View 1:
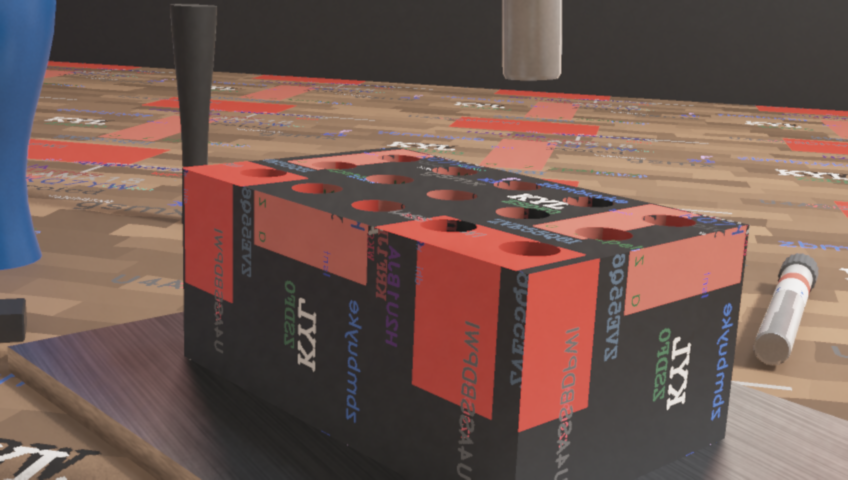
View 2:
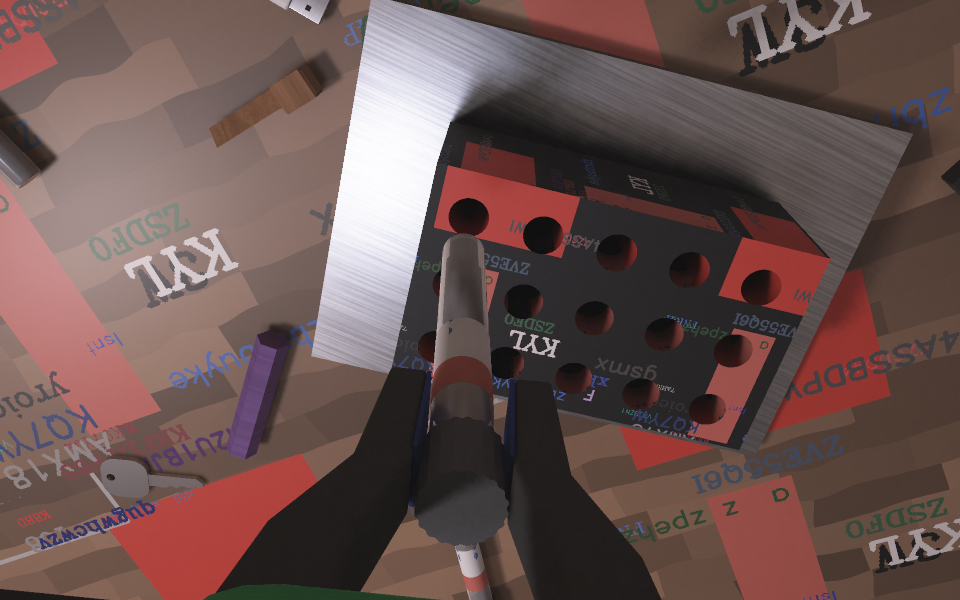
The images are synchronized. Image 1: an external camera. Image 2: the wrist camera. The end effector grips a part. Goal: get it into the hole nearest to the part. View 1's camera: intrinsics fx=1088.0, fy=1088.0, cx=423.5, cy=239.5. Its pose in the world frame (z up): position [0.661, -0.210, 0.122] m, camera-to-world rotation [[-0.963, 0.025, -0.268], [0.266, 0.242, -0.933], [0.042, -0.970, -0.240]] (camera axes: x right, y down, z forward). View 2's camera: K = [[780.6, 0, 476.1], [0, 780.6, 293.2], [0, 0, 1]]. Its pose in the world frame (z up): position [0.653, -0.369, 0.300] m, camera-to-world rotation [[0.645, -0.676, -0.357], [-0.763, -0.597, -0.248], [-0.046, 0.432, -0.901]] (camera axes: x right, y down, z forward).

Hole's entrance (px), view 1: (529, 248)
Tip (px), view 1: (531, 78)
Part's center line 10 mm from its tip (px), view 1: (531, 26)
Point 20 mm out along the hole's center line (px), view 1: (536, 153)
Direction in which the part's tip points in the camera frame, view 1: [0.02, 0.97, 0.23]
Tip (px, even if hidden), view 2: (463, 251)
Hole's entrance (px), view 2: (468, 217)
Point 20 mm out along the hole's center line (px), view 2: (465, 241)
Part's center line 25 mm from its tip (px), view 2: (463, 288)
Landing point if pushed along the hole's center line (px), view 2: (470, 208)
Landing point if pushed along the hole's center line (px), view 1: (520, 250)

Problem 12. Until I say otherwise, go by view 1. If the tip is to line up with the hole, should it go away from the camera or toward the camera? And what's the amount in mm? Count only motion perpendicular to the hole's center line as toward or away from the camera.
2.3 mm away

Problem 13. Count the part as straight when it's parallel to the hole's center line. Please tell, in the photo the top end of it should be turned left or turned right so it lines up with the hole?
right

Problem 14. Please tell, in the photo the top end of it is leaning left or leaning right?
left

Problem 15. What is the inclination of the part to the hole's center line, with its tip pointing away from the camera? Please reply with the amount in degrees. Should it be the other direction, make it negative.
-0.4

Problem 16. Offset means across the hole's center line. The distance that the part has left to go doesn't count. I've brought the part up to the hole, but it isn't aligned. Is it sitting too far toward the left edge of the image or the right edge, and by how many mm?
The left edge, 1.8 mm

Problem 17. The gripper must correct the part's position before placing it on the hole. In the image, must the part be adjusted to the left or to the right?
To the right

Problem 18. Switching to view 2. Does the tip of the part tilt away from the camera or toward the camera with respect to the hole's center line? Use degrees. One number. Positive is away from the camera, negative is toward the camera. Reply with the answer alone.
1.8

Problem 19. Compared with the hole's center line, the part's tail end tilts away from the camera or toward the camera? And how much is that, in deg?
1.8° toward
